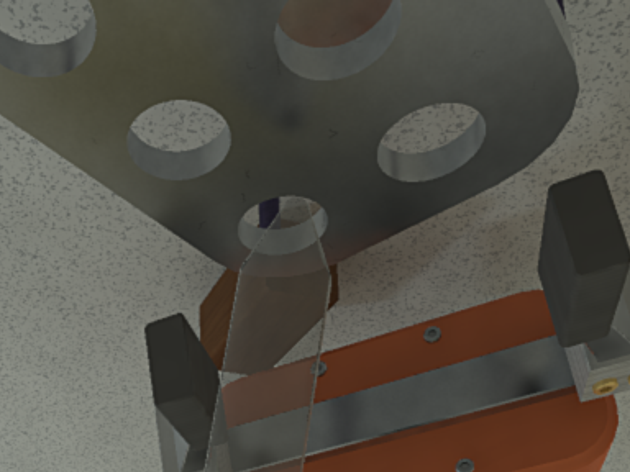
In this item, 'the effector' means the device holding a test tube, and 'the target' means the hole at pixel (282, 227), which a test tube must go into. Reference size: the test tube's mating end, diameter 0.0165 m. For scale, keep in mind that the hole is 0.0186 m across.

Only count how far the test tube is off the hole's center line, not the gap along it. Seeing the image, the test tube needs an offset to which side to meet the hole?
The left
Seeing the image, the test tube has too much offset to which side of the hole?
The right
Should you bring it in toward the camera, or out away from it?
Out away from it
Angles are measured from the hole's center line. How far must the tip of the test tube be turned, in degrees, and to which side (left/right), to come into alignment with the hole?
11 degrees, left
